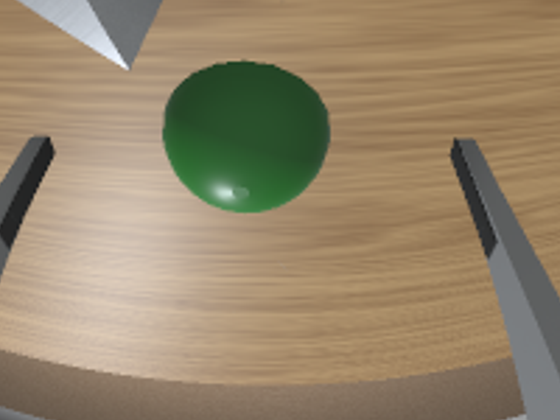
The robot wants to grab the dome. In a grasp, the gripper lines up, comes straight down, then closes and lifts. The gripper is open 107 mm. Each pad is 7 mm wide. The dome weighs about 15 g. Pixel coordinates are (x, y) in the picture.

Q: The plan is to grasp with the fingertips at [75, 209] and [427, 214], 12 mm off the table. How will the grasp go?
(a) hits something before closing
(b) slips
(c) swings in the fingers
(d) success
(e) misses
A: e
